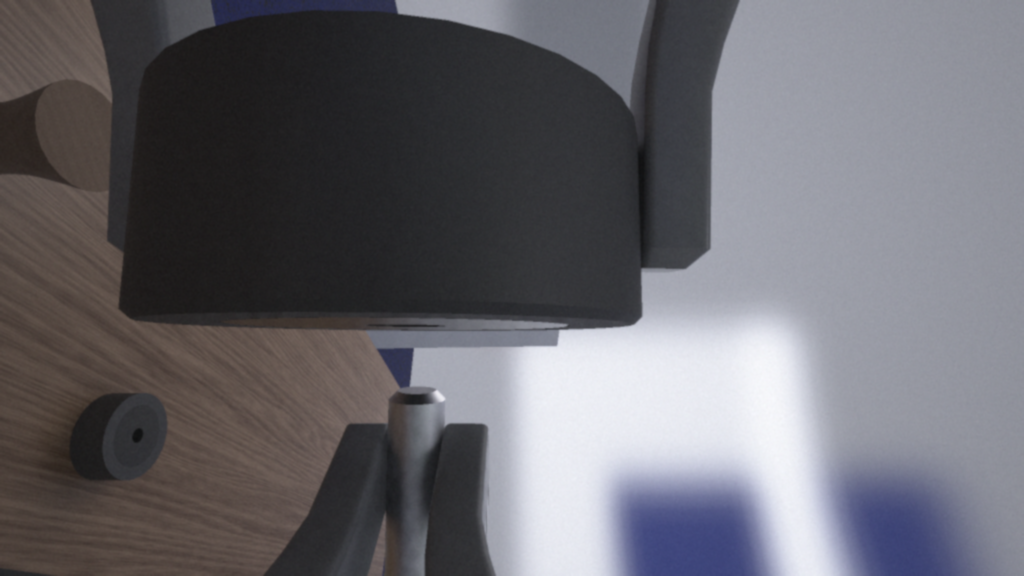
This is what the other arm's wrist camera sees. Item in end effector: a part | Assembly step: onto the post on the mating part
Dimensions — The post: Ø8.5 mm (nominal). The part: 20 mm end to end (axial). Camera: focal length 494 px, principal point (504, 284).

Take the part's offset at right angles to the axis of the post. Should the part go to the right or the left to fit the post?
It should go to the right.
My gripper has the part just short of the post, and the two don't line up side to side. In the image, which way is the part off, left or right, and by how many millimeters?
Left, 1.6 mm
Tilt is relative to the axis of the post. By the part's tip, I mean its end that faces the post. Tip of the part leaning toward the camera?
Yes
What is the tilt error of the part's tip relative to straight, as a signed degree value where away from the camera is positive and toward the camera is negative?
-6°
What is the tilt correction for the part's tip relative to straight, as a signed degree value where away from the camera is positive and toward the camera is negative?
+6°
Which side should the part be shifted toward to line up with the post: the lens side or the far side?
the far side
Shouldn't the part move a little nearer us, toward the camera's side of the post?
No
